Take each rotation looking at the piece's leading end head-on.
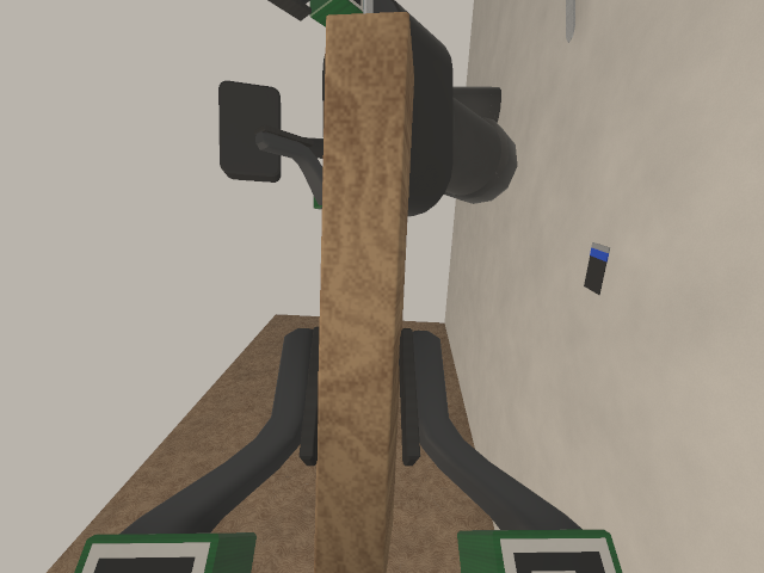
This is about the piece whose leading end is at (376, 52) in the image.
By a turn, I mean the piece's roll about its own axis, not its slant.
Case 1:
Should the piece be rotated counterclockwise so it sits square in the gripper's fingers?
yes

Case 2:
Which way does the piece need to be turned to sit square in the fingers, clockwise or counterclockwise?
counterclockwise
